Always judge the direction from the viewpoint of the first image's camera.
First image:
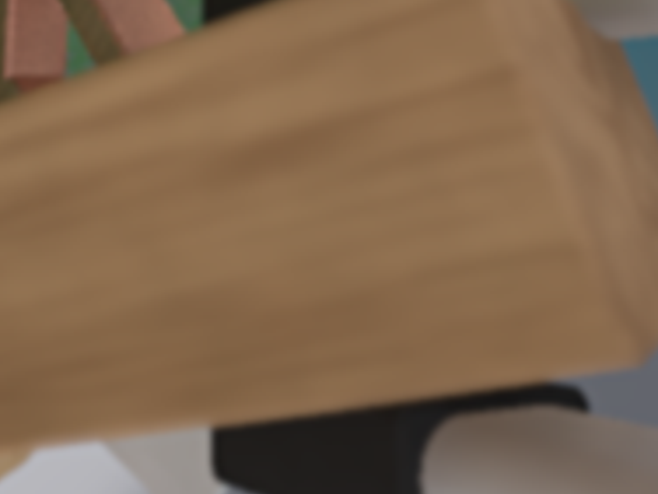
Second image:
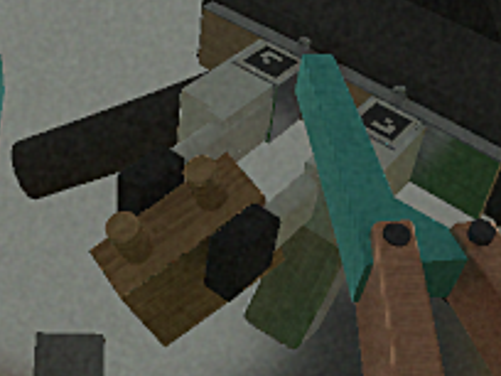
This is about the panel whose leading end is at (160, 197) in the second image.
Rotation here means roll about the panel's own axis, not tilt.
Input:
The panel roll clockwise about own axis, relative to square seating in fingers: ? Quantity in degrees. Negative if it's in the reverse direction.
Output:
-16.2
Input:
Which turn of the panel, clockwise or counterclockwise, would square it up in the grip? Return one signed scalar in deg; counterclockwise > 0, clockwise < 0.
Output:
-16.2
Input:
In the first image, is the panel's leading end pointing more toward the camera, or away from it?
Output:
away
